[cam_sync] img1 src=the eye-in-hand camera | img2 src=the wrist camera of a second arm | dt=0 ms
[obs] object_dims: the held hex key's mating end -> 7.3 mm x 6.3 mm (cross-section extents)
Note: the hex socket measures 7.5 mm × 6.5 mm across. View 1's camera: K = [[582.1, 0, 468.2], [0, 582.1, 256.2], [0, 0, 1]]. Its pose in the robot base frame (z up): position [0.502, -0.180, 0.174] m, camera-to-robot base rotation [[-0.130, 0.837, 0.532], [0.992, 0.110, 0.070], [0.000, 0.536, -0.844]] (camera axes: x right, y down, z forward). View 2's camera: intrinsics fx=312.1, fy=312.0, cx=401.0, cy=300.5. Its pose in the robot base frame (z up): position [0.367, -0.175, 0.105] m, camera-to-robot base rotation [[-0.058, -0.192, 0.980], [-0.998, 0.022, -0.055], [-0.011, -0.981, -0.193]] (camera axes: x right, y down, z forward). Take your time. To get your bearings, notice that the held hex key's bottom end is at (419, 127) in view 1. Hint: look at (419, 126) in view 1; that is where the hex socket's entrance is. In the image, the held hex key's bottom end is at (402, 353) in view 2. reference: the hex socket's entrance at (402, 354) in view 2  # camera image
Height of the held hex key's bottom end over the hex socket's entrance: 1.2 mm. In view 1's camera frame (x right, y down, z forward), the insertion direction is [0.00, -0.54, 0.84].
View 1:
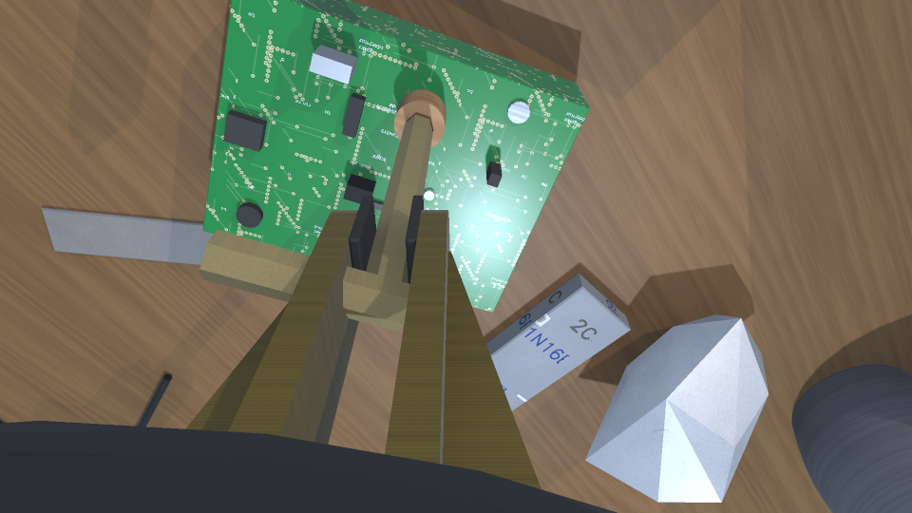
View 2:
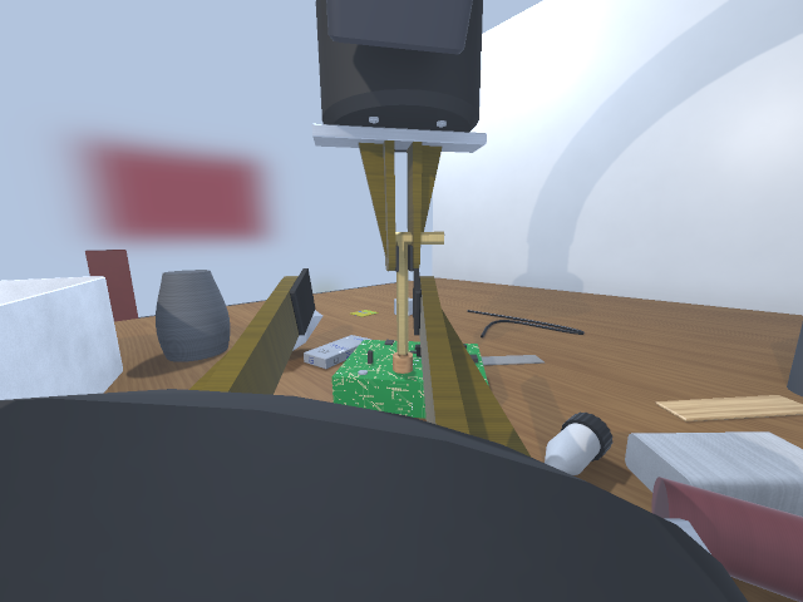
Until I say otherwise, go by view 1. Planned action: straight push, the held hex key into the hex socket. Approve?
Yes. It's lined up and straight, so guide it straight in.
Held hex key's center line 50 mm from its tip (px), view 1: (397, 229)
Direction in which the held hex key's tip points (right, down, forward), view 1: [0.00, -0.55, 0.84]
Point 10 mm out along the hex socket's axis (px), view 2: (402, 339)
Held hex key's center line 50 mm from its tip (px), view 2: (402, 274)
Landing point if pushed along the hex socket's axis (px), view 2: (402, 354)
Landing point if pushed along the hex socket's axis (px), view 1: (419, 126)
